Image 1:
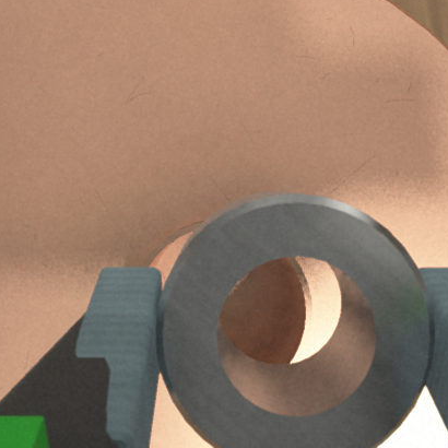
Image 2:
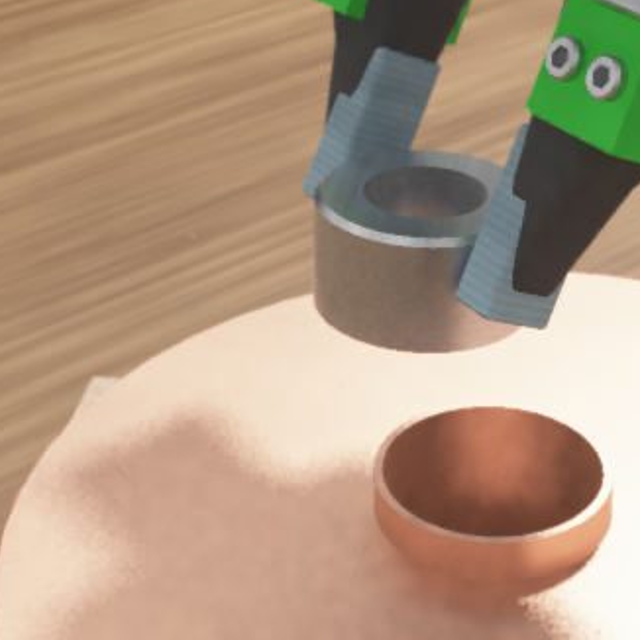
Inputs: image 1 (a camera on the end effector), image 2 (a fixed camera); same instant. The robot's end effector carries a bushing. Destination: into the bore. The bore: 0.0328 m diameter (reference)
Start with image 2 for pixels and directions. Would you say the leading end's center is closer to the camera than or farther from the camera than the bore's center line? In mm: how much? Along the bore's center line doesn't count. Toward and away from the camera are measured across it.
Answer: 2.9 mm farther
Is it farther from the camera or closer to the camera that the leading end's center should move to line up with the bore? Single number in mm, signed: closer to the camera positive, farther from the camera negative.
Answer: 2.9
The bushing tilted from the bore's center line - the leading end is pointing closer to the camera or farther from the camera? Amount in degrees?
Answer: 1.8 degrees closer
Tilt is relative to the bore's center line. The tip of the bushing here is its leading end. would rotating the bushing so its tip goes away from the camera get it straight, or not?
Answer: yes
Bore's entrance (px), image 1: x=220, y=312
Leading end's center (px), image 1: x=279, y=302
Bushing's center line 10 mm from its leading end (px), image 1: x=288, y=320
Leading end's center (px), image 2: x=422, y=298
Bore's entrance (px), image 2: x=492, y=467
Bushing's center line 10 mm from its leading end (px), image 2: x=424, y=235
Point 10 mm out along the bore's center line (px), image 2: x=492, y=409
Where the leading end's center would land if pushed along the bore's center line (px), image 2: x=425, y=455
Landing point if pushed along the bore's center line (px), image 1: x=263, y=278
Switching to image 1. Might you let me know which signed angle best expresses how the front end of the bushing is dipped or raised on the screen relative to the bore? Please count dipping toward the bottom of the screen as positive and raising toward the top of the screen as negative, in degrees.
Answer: -3.0°
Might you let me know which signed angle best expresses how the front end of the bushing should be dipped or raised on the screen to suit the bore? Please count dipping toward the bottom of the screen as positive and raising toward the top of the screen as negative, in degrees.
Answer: +3.0°
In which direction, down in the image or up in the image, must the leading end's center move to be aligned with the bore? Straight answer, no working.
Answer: Down
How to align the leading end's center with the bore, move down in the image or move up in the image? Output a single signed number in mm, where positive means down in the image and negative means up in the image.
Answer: 6.4
